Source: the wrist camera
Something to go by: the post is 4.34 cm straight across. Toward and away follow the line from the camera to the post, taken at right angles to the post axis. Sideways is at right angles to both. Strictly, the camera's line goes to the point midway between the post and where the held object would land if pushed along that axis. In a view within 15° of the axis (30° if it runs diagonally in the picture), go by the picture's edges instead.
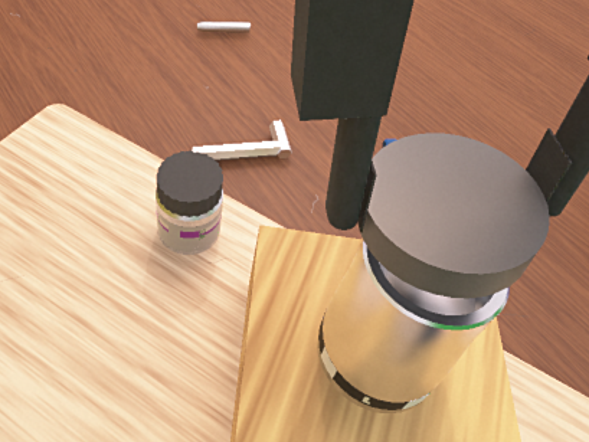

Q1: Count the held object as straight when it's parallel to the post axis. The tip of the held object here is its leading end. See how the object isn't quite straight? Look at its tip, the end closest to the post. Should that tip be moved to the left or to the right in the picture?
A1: Left
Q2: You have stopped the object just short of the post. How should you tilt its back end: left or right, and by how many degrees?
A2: Right, 5.3°
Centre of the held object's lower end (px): (442, 222)
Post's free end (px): (436, 259)
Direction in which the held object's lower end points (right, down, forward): [0.02, 0.68, 0.73]
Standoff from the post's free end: 15 mm
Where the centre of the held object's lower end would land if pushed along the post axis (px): (424, 252)
